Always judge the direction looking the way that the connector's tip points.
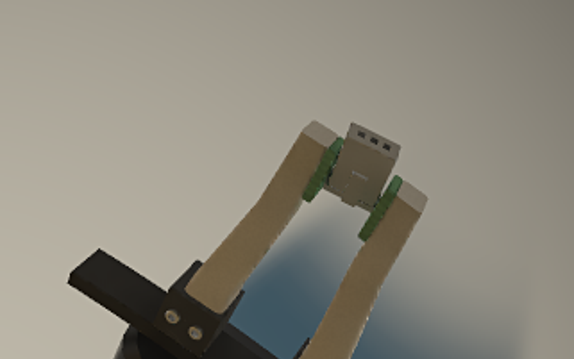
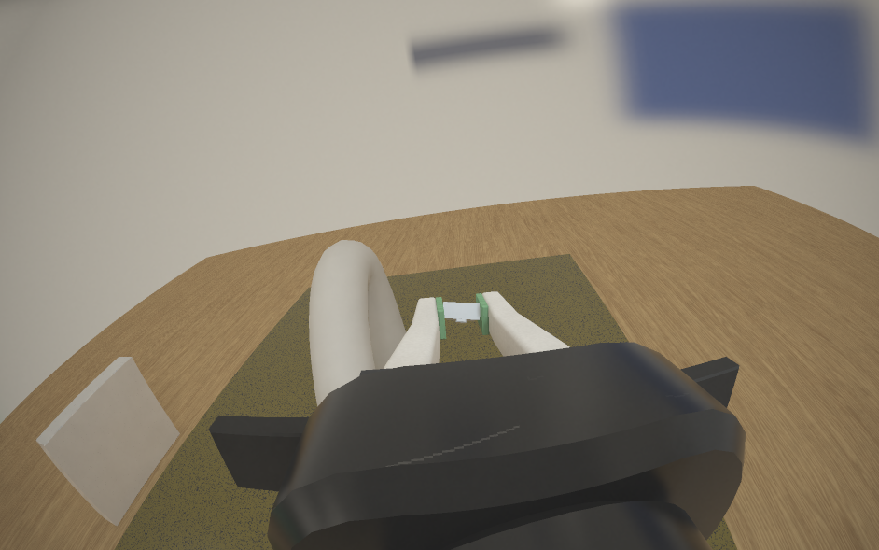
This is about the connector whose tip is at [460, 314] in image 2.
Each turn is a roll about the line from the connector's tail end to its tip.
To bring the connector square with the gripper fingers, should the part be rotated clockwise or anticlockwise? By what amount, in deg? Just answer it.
anticlockwise, 9 degrees
